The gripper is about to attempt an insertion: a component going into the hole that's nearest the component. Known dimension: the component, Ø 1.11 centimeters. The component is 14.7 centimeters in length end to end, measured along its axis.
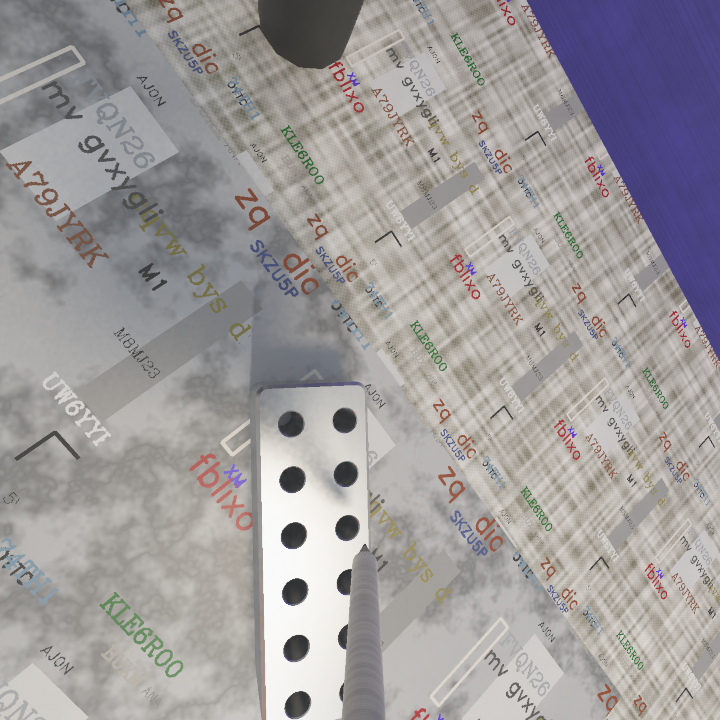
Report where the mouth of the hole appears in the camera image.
(347, 527)

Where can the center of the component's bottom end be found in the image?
(364, 544)

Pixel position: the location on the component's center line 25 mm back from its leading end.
(364, 568)

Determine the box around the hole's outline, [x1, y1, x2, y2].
[336, 515, 358, 540]

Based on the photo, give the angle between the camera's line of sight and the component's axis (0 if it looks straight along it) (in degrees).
23

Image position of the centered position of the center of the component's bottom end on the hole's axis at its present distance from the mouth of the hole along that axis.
(362, 546)

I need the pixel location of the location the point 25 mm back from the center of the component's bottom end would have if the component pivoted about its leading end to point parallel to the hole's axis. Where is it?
(382, 566)

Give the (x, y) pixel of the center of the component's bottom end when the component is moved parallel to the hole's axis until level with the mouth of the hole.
(349, 526)

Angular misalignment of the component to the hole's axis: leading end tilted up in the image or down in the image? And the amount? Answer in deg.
1° up

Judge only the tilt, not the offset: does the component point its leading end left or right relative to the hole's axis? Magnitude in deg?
18° right

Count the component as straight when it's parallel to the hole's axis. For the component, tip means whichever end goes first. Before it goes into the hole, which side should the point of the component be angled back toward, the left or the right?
It should be angled back toward the left.
